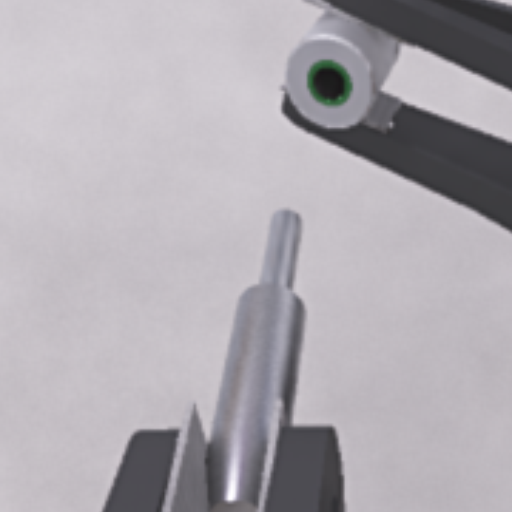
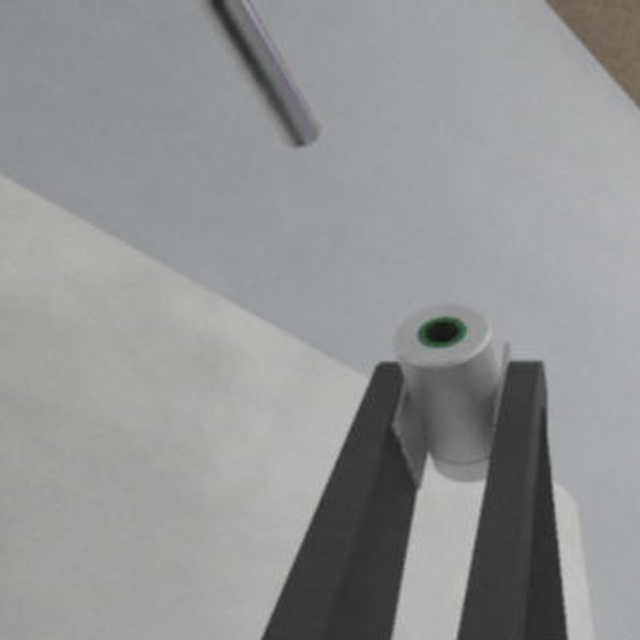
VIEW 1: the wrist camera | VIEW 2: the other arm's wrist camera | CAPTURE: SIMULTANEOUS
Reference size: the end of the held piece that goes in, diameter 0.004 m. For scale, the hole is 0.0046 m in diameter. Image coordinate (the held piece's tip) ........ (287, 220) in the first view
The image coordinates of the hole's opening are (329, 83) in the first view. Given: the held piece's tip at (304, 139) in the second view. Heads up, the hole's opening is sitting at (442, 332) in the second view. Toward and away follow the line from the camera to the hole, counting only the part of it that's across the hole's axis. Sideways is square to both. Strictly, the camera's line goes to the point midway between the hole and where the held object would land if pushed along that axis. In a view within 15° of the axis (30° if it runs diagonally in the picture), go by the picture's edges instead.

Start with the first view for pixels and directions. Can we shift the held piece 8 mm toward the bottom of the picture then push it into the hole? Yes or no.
No. That move goes the wrong way. Tilt the held piece's back end 6.6° to the left and 10.3° toward the top of the picture, pivoting on its tip. Shift the held piece 8 mm toward the top of the picture. Then push it straight in.
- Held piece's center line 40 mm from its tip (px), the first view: (248, 449)
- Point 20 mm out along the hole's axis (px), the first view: (295, 134)
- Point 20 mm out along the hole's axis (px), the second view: (404, 190)
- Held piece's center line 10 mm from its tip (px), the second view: (245, 40)
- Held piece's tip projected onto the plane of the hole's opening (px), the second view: (377, 346)
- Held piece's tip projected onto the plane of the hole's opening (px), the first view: (333, 142)
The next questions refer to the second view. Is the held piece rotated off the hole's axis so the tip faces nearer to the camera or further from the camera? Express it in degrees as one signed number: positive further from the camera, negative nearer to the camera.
6.9
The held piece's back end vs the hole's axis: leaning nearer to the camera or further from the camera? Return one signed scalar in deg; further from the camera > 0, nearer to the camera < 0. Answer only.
-6.9
